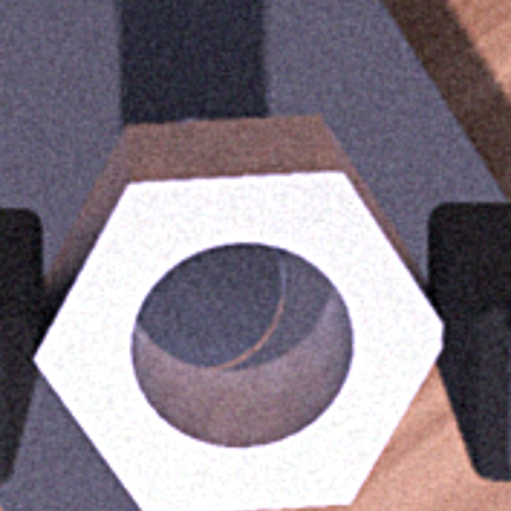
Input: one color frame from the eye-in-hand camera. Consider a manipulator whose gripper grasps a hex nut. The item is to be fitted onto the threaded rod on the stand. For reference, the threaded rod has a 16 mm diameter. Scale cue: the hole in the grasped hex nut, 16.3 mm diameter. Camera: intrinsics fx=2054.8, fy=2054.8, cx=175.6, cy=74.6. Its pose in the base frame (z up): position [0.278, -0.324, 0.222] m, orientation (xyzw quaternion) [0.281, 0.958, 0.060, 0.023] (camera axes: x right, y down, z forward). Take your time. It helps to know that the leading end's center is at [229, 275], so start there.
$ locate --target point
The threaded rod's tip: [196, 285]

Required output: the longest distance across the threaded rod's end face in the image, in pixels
171
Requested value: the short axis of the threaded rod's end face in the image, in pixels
166
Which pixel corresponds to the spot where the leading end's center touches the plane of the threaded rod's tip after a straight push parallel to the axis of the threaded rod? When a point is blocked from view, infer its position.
[226, 239]
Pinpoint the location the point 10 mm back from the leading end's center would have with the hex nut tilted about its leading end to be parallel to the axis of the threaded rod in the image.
[231, 306]
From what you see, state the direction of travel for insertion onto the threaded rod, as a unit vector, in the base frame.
[0.00, 0.00, -1.00]
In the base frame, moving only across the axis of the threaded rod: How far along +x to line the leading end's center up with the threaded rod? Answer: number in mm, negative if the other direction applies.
4
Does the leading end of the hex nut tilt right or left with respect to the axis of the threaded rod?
Left
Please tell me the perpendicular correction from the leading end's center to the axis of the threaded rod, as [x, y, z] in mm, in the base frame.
[4.4, 2.0, 0.0]
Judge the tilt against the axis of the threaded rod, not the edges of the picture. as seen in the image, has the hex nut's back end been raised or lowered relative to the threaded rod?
it's been lowered.
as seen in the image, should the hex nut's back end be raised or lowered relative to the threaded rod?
it should be raised.
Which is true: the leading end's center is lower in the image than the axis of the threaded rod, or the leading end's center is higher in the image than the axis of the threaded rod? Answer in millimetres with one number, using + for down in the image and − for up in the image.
-4
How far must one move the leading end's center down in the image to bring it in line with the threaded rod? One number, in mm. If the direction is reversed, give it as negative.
4
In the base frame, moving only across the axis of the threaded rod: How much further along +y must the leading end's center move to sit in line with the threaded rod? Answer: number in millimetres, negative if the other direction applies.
2
